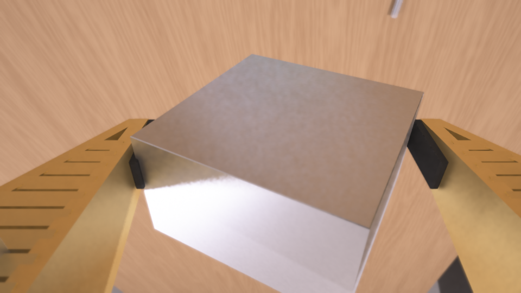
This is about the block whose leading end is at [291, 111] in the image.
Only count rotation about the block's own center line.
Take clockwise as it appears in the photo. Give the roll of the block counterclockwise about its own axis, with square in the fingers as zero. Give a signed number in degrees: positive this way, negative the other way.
-29
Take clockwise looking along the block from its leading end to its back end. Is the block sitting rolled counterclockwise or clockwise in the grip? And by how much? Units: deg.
Clockwise, 29°
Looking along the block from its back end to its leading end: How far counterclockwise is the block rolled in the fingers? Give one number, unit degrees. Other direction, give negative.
+29
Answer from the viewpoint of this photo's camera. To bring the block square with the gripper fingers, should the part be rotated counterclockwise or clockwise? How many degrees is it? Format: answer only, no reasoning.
Counterclockwise, 29°
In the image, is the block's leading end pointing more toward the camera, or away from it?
Toward
